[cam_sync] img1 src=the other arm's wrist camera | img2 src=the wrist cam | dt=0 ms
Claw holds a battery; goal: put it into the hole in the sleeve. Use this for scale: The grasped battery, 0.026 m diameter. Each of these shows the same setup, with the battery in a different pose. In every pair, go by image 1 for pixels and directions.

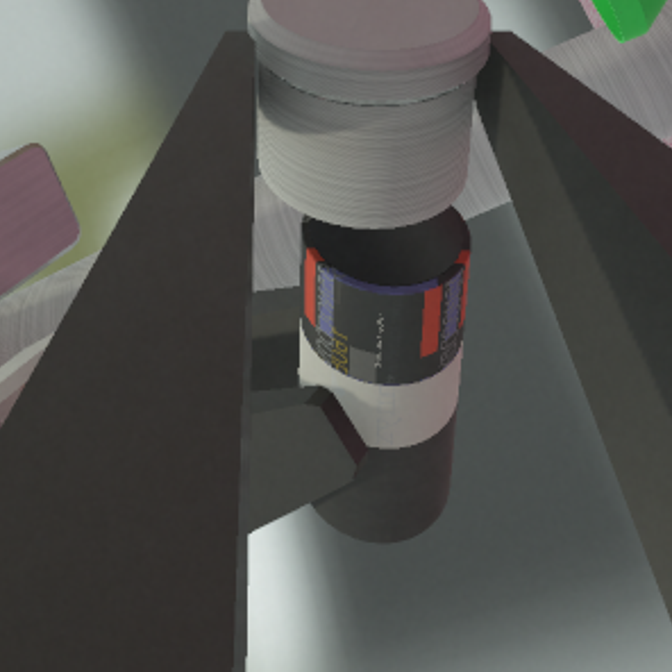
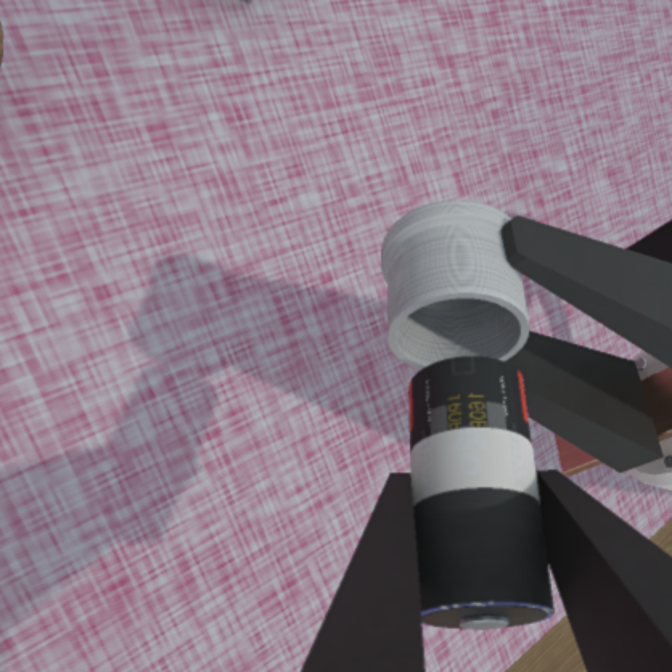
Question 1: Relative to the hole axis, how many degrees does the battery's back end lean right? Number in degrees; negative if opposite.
0

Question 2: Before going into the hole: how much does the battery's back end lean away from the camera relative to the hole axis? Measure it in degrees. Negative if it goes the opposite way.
0

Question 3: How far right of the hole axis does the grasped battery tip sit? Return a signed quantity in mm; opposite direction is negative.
4.1

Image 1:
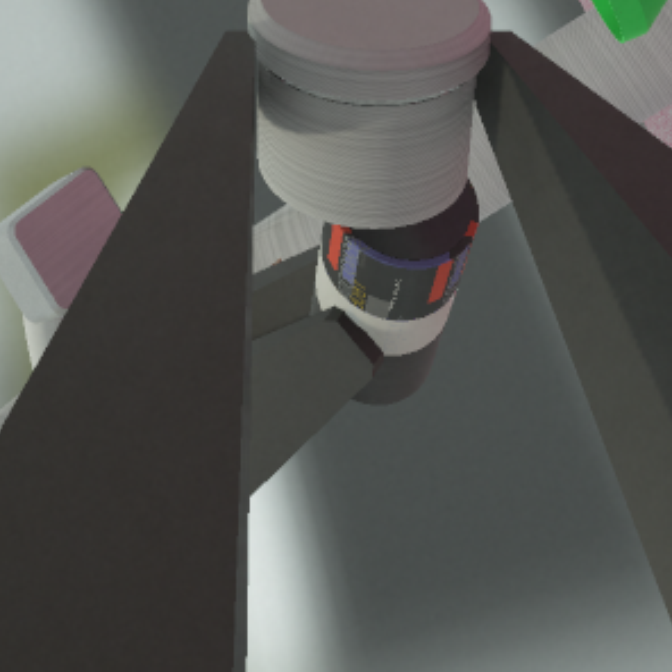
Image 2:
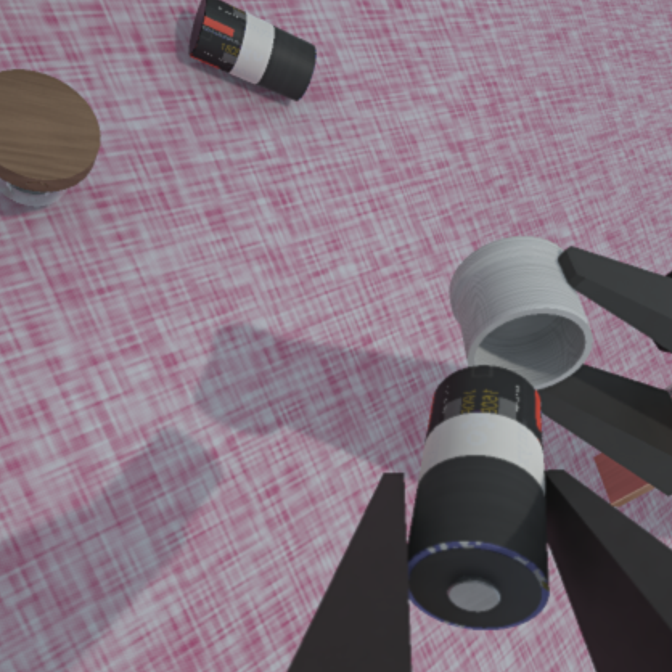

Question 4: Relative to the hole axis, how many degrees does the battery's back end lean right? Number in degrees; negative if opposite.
-5

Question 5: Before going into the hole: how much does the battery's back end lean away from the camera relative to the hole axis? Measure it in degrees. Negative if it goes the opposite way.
18

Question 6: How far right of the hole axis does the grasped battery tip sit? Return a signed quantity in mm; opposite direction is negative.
7.1
